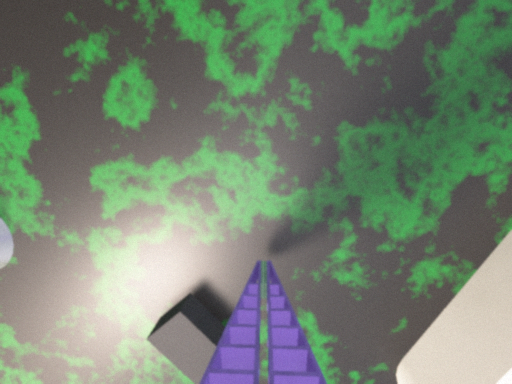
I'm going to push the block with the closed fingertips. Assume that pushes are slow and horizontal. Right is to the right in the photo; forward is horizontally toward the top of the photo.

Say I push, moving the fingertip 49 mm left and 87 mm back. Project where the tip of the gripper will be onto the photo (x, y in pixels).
[206, 357]

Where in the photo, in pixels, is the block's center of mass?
[198, 342]

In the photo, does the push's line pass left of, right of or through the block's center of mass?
Right of it

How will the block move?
It slides, and turns clockwise by about 40° (seen from above).

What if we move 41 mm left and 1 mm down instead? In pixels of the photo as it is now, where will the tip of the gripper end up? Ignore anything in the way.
[213, 265]

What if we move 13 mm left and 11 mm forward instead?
[248, 254]
